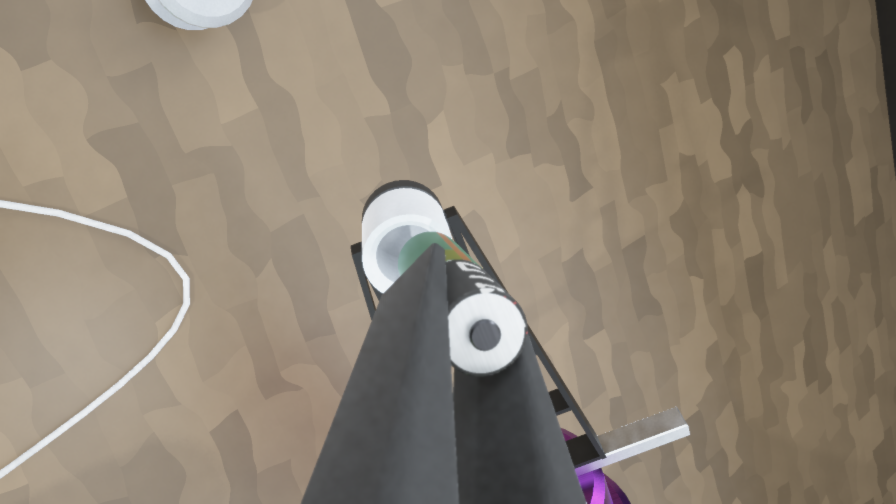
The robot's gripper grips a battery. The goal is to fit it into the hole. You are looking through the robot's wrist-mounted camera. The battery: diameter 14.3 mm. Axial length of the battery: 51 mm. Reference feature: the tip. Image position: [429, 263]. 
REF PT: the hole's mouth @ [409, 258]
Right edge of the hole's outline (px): [441, 251]
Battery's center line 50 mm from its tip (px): [484, 333]
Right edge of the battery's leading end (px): [461, 256]
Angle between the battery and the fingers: 22°
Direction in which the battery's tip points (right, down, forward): [-0.19, -0.20, 0.96]
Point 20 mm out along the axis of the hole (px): [415, 295]
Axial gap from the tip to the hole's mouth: 13 mm
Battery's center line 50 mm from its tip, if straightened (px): [458, 391]
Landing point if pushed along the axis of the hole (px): [424, 240]
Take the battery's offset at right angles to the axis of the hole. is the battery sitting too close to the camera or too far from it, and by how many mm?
too close to the camera, 4 mm
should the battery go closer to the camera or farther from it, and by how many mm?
farther from the camera, 4 mm
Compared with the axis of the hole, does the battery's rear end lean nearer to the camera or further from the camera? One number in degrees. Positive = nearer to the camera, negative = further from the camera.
10
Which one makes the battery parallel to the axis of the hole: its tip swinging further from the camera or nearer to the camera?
Nearer
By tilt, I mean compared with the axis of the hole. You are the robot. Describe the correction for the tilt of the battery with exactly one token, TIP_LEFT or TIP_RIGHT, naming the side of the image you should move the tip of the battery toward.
TIP_RIGHT
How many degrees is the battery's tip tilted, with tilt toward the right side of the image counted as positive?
-6°
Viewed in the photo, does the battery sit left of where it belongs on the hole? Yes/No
No
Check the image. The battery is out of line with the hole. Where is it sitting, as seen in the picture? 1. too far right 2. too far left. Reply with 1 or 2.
1
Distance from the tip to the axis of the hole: 6 mm
